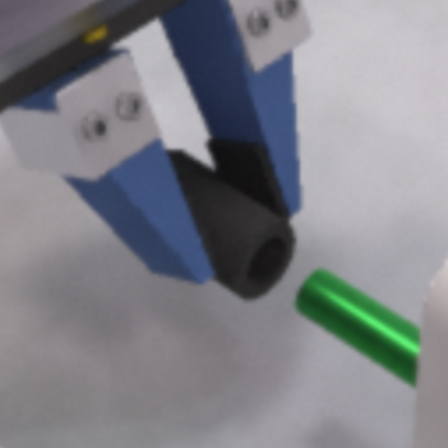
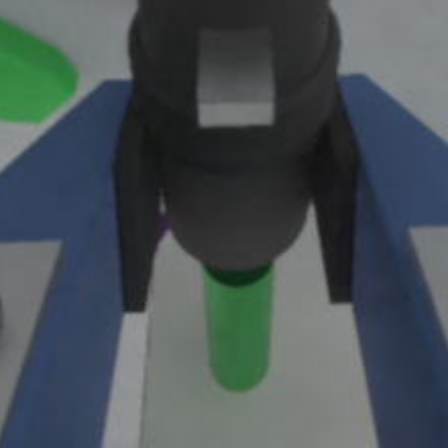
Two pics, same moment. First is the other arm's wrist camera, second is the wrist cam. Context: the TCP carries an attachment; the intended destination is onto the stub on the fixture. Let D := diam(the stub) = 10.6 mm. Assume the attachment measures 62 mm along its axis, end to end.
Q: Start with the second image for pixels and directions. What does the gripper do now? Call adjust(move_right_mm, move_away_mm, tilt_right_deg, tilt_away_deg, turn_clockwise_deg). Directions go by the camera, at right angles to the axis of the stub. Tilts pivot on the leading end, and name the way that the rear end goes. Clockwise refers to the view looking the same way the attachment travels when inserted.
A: adjust(0.0, 0.0, 0, 0, 0)
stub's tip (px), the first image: [312, 291]
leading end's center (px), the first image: [266, 261]
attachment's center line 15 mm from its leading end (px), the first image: [215, 228]
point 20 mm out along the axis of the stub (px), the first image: [241, 245]
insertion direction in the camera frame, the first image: [0.76, 0.51, -0.40]
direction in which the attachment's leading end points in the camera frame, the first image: [0.76, 0.51, -0.40]
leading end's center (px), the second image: [237, 201]
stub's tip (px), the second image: [237, 250]
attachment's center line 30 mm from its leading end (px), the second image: [235, 44]
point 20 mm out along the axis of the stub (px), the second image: [236, 170]
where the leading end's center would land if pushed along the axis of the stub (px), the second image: [237, 250]
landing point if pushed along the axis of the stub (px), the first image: [312, 291]
